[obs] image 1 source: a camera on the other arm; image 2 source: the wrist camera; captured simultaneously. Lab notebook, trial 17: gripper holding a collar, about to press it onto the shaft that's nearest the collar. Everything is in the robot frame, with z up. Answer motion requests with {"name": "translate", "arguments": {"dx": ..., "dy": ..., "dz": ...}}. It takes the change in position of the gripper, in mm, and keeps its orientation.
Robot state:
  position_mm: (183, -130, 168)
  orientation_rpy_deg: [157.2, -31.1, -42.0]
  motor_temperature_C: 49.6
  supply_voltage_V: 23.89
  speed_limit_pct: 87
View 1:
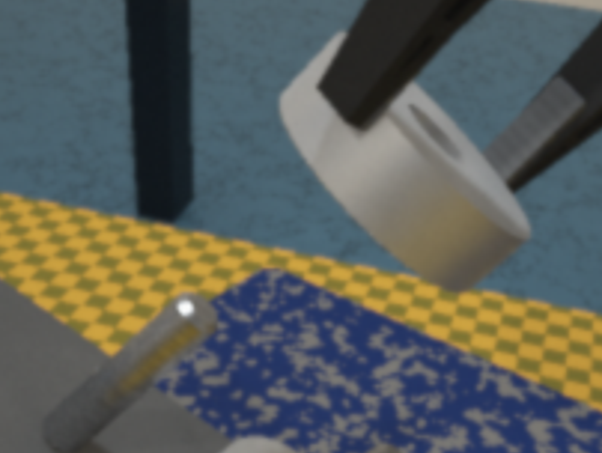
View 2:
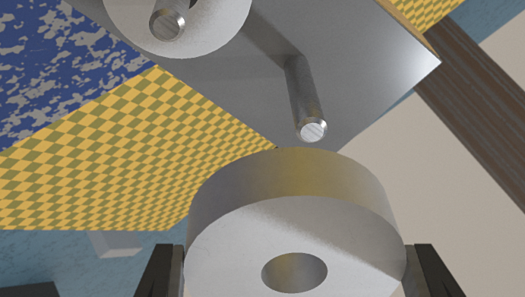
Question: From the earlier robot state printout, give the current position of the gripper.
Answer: (183, -130, 168)
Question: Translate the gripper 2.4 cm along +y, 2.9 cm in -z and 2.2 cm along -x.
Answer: {"name": "translate", "arguments": {"dx": -22, "dy": 24, "dz": -29}}
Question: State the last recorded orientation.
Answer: [157.2, -31.1, -42.0]
